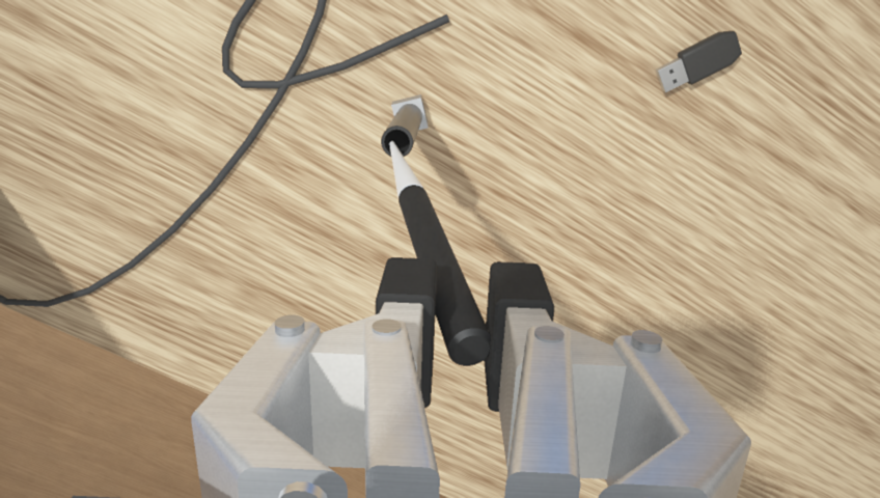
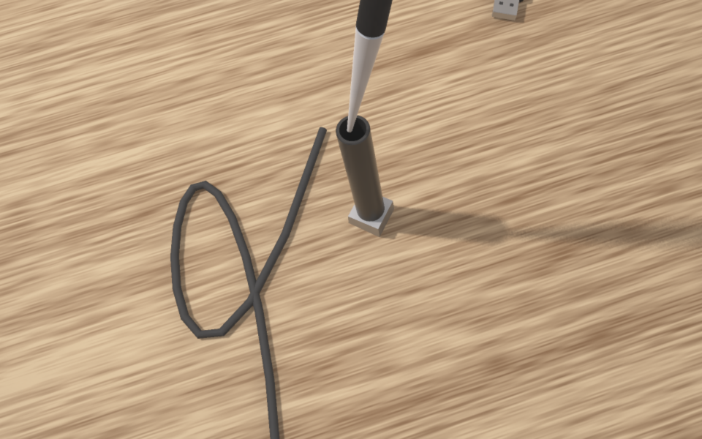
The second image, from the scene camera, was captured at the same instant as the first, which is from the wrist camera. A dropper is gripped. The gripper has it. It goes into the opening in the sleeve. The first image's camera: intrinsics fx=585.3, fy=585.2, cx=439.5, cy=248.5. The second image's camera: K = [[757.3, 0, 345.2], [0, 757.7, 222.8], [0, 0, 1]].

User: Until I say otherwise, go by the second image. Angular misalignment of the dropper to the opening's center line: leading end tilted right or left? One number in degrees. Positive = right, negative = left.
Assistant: -14

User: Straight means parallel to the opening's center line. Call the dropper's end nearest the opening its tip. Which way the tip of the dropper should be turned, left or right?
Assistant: It should be turned to the right.

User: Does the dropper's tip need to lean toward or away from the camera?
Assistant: It needs to lean away from the camera.

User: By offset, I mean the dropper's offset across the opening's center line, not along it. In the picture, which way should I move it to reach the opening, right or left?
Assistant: right

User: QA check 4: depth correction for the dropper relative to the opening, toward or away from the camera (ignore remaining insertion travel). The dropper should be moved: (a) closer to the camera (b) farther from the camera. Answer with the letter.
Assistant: b

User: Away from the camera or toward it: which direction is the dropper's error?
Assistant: Toward the camera.
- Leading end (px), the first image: (392, 143)
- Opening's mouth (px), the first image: (397, 142)
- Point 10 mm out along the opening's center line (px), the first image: (394, 147)
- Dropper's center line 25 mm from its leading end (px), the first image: (400, 166)
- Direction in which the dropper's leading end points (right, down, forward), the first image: [-0.19, -0.46, 0.87]
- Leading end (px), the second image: (349, 130)
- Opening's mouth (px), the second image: (352, 129)
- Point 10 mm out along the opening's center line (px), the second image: (349, 114)
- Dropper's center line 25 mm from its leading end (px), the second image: (358, 86)
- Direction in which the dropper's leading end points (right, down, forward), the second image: [-0.11, 0.47, 0.88]
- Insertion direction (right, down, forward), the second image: [0.12, 0.39, 0.91]
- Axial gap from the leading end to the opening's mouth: 2 mm
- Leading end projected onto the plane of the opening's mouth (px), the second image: (350, 132)
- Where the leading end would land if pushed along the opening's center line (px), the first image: (392, 142)

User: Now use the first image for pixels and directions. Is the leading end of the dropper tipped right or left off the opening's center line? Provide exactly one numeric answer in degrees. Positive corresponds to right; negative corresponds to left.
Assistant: -12

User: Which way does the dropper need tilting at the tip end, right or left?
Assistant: Right

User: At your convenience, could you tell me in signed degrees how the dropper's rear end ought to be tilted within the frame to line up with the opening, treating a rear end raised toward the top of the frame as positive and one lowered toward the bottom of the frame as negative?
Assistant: +7°
